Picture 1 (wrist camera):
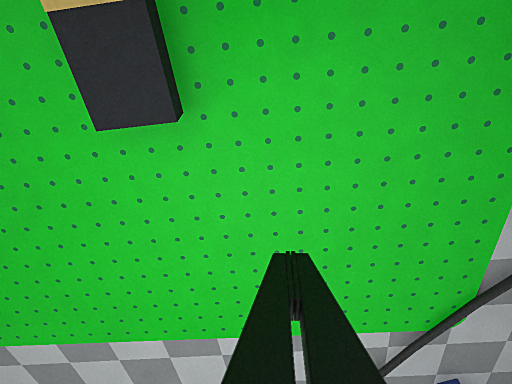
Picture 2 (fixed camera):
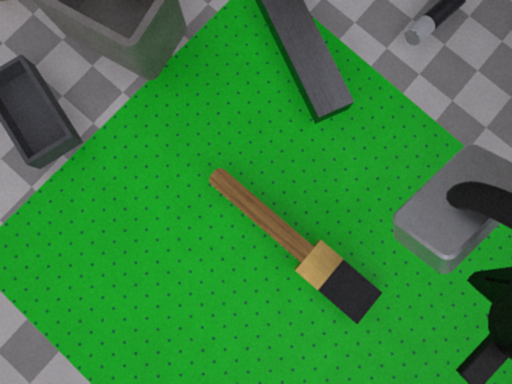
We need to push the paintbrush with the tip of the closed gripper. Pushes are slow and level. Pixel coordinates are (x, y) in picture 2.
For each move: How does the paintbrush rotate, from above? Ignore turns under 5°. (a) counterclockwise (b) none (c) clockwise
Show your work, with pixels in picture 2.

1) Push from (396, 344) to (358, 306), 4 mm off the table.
Center of mass: (301, 249)
The line of the push goes through the center of mass.
That leaves almost no lever to turn it.
Answer: b
